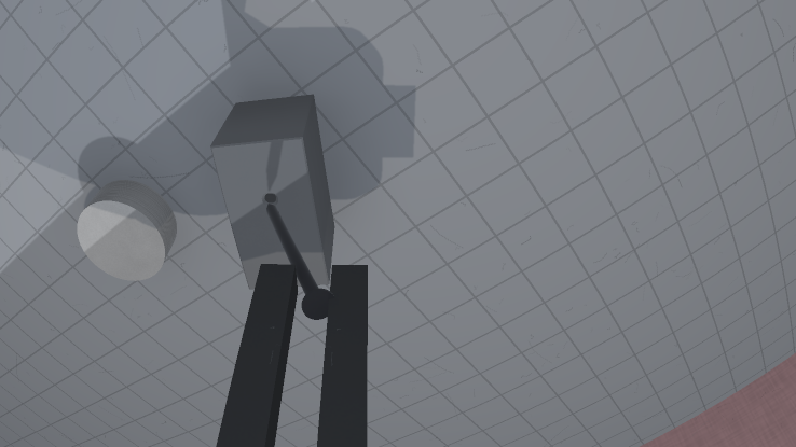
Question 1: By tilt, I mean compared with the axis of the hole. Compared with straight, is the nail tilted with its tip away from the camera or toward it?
It's tilted with its tip away from the camera.
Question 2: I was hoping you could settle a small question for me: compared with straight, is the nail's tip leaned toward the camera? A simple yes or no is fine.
No
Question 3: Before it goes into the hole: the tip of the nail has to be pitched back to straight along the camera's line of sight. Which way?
Toward the lens
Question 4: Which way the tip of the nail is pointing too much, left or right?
It points too much to the left.
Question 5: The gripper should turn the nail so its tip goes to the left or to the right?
So the tip goes to the right.
